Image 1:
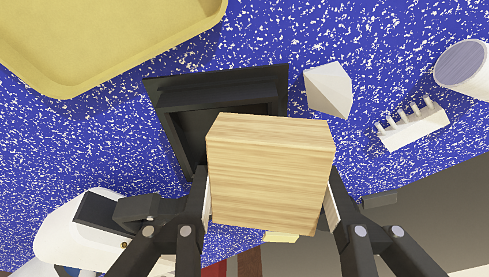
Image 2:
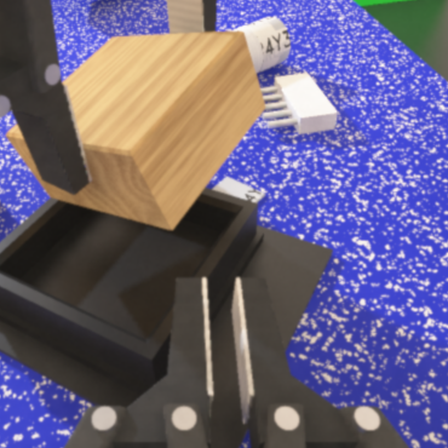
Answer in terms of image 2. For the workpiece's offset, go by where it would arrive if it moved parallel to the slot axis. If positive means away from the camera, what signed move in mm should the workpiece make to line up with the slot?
-21 mm

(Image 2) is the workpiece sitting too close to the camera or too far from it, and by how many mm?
too far from the camera, 21 mm

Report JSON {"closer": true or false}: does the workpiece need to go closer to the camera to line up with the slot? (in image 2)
{"closer": true}

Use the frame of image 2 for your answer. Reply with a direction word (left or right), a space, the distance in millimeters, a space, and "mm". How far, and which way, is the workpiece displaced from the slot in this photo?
right 16 mm

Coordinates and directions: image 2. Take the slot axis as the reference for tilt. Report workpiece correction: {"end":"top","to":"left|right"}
{"end":"top","to":"right"}

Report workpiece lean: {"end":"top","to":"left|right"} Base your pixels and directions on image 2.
{"end":"top","to":"left"}

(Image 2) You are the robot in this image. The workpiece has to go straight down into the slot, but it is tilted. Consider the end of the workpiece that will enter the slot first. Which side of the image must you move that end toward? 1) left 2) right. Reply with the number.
1

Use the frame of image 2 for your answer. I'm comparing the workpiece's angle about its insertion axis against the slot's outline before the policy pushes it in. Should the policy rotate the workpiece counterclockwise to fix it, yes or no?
Yes.

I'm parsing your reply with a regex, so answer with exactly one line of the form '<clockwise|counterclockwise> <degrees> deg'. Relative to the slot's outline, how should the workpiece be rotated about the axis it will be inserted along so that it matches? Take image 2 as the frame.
counterclockwise 6 deg
